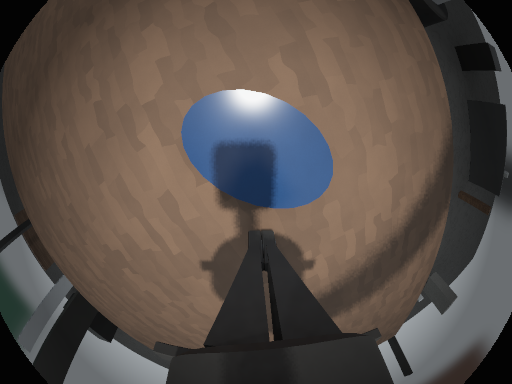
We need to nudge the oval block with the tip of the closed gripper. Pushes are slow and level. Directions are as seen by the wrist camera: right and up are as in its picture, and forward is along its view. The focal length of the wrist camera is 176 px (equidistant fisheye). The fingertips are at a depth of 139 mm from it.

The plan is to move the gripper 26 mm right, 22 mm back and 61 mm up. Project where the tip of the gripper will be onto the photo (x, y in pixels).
[299, 153]

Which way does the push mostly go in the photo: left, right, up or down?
up

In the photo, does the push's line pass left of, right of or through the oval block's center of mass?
Right of it

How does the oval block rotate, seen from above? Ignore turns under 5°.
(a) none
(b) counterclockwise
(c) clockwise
b

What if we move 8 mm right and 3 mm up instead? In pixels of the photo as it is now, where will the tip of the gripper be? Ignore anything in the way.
[270, 231]
